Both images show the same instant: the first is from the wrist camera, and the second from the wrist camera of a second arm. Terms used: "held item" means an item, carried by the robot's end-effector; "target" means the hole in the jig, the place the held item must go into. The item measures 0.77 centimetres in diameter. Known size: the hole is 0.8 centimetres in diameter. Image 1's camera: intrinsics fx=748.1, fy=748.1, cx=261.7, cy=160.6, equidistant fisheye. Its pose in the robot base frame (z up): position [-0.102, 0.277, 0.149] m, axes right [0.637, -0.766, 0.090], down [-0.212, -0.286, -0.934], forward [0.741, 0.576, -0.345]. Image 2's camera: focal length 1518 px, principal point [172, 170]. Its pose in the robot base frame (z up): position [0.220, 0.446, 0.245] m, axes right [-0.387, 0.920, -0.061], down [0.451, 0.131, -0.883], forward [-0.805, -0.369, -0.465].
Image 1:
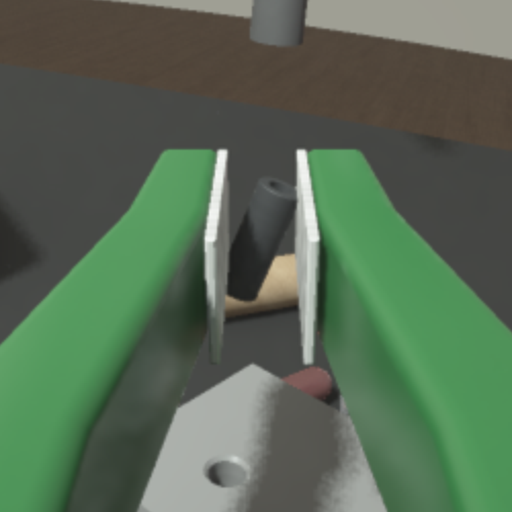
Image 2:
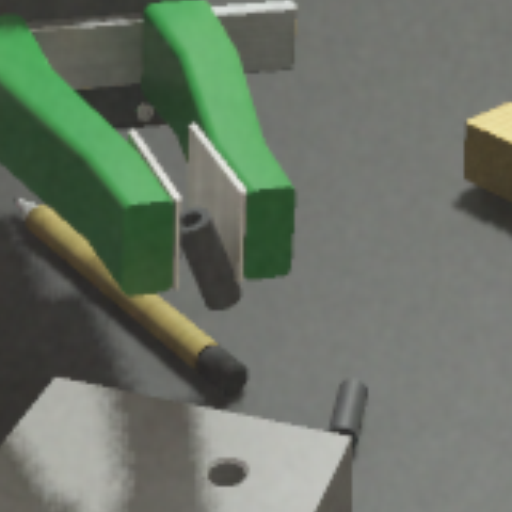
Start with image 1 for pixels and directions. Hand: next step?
Swing the item's rear end 17° to the left and 3° toward the viewer, pivoting on its tip. Shift the item 1.2 mm to the right and 0.5 mm toward the viewer. Then push it straight in.
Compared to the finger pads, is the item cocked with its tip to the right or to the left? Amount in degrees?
Left, 22°
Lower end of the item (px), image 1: [236, 289]
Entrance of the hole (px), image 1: [227, 471]
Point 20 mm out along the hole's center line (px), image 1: [234, 396]
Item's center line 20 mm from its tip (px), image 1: [280, 189]
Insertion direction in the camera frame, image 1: [-0.09, 0.93, 0.34]
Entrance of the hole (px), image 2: [226, 471]
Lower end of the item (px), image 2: [223, 297]
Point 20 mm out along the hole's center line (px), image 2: [222, 394]
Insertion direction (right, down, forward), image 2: [0.06, 0.88, 0.47]
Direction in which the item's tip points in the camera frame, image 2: [0.32, 0.77, 0.55]
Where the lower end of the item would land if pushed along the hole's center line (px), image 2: [232, 471]
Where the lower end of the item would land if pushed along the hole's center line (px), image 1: [221, 468]
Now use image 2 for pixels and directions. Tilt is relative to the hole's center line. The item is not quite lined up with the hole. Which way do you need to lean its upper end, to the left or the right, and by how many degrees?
To the right, 15°
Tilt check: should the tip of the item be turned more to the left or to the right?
left
